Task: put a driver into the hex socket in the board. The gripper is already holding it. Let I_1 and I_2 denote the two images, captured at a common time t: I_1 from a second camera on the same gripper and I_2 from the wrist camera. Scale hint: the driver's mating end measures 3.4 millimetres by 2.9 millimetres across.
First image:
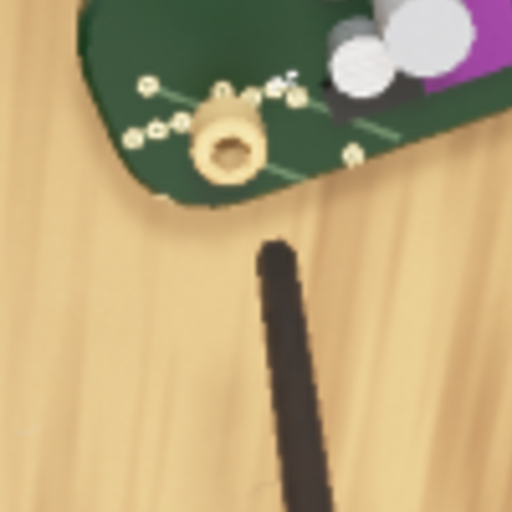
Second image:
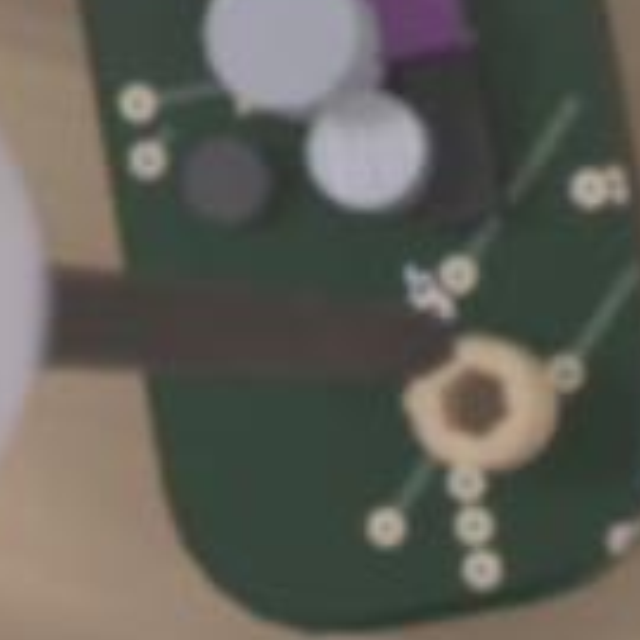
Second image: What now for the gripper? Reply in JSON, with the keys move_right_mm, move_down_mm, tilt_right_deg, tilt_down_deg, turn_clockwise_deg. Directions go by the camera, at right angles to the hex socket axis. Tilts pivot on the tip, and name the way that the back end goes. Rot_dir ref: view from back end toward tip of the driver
{"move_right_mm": -1.0, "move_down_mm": 2.4, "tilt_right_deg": 0, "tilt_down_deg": -1, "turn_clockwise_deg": -10}
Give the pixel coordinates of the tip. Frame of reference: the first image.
(275,253)
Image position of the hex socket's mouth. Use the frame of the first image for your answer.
(230,153)
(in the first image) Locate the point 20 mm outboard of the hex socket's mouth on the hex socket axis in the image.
(248,273)
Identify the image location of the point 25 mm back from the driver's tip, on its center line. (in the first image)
(300,446)
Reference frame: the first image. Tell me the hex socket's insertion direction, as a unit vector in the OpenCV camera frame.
[-0.14, -0.41, 0.90]
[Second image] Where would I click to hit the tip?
(427,342)
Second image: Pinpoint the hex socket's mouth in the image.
(473,402)
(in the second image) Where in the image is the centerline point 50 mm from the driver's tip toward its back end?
(132,322)
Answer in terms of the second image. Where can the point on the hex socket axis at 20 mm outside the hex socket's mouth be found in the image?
(388,392)
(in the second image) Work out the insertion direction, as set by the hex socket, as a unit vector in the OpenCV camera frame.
[0.15, 0.06, 0.99]
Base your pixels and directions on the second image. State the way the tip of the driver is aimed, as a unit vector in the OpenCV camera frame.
[0.14, 0.04, 0.99]
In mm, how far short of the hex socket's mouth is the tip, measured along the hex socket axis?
16.1 mm
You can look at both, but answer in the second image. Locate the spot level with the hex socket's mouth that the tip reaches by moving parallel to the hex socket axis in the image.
(493,354)
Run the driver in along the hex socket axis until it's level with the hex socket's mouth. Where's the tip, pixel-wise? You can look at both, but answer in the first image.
(258,159)
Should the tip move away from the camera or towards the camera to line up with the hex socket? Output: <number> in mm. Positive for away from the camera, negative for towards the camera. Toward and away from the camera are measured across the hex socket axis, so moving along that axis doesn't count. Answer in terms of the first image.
-1.0
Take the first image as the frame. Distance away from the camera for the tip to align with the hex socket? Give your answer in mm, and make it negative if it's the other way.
-1.0
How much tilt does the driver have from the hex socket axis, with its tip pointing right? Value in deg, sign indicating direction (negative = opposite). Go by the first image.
1.4
